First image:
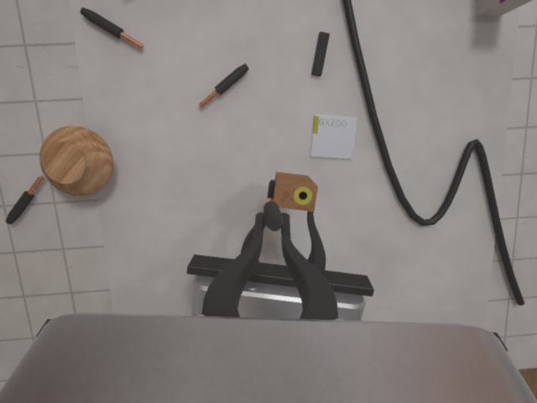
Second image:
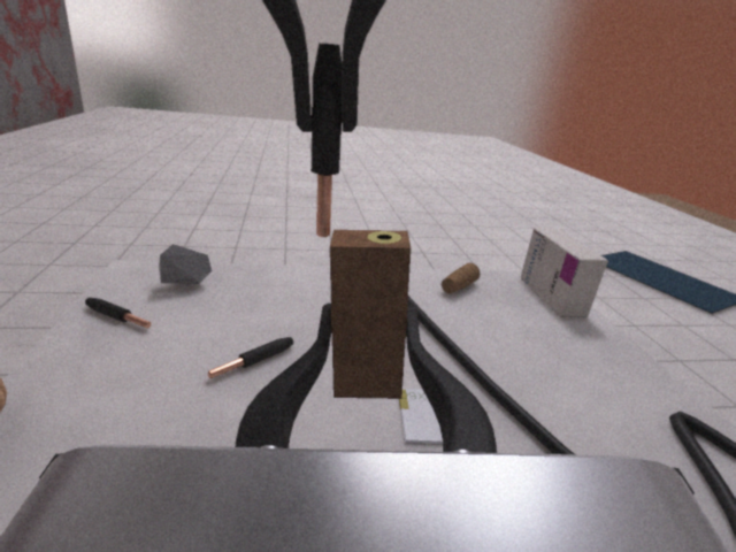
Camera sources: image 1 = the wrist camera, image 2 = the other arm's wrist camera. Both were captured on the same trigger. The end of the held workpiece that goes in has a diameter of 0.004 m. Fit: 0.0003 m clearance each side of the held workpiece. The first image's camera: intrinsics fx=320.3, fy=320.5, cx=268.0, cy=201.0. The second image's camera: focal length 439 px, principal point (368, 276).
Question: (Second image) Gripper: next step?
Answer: Swing the held workpiece's rear end 4 degrees left, pivoting on its tip. Move the held workpiece 18 mm right and 4 mm away from the camera. Then slide it straight in.
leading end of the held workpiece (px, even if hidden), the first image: (269, 201)
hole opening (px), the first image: (303, 195)
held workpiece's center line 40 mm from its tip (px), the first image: (273, 220)
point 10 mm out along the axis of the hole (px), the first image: (304, 199)
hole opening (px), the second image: (384, 237)
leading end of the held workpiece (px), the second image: (323, 235)
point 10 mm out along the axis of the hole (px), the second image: (385, 204)
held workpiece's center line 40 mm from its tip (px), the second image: (328, 80)
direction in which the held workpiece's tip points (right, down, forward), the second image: [-0.07, 0.90, 0.43]
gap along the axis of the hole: 2 mm
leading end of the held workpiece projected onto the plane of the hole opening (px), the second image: (323, 242)
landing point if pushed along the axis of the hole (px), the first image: (269, 200)
